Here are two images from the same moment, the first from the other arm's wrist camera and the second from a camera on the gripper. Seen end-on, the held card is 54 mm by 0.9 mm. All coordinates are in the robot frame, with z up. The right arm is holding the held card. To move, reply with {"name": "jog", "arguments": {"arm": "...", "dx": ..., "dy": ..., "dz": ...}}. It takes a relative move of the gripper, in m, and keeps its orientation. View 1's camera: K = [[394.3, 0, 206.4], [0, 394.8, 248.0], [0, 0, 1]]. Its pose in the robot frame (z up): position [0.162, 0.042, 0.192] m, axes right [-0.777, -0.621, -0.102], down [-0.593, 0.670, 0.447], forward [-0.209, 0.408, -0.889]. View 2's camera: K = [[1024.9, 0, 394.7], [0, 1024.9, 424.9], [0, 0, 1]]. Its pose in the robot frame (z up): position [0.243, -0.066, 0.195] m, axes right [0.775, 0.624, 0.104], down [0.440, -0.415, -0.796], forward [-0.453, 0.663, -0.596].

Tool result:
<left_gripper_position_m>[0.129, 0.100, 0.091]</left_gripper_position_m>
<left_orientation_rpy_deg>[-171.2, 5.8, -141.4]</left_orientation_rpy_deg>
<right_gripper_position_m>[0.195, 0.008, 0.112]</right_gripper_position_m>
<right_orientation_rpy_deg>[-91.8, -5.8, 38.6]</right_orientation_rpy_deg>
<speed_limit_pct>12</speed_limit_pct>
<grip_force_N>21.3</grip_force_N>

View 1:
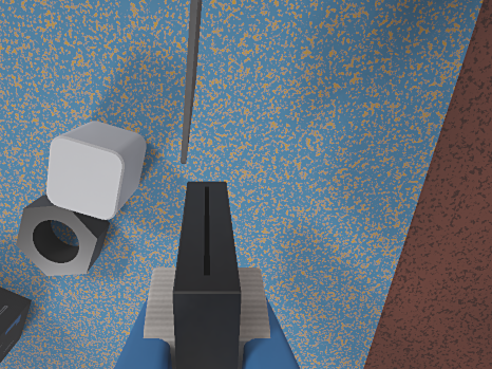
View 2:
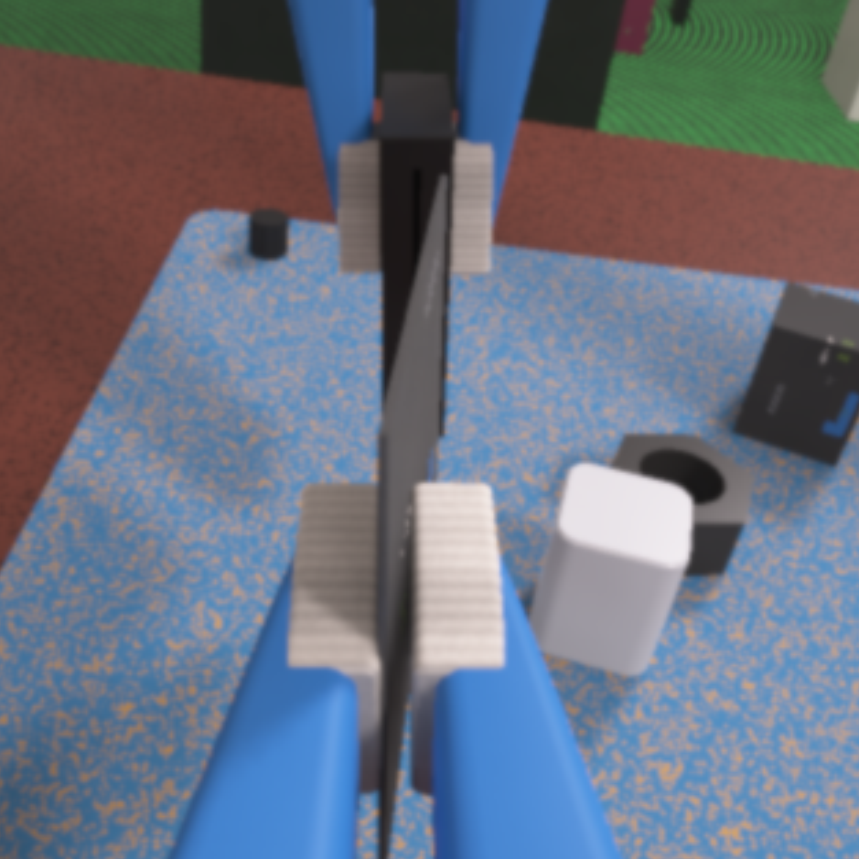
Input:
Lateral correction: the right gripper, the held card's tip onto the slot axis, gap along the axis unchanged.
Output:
{"name": "jog", "arguments": {"arm": "right", "dx": -0.002, "dy": -0.002, "dz": -0.010}}
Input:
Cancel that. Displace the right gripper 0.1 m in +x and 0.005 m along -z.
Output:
{"name": "jog", "arguments": {"arm": "right", "dx": 0.100, "dy": 0.000, "dz": -0.005}}
